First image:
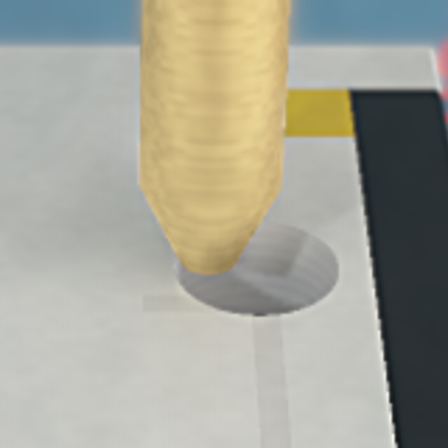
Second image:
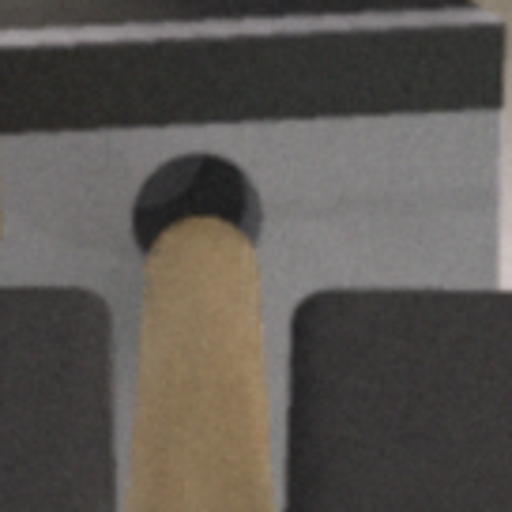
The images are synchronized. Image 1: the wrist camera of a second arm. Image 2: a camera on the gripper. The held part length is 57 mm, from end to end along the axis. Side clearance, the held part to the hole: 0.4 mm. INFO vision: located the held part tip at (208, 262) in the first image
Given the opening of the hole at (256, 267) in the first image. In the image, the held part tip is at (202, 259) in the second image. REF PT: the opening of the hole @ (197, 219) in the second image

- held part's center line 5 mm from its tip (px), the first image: (212, 118)
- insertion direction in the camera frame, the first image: [0.00, 0.70, 0.72]
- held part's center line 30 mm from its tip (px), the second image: (200, 465)
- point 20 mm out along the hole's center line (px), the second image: (284, 337)
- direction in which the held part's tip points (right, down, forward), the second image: [0.02, -0.39, 0.92]
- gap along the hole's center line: 0.3 mm
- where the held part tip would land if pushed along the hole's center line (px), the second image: (201, 257)
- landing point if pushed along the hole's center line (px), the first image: (207, 269)
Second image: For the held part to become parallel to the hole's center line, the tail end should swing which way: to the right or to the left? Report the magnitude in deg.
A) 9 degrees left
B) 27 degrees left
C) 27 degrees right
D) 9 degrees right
D
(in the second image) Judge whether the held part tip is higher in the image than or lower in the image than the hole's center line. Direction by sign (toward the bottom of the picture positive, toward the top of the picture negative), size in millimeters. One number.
+1.6
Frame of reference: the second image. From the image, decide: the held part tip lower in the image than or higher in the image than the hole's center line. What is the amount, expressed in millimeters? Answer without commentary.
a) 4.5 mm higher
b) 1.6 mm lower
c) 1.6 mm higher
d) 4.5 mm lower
b
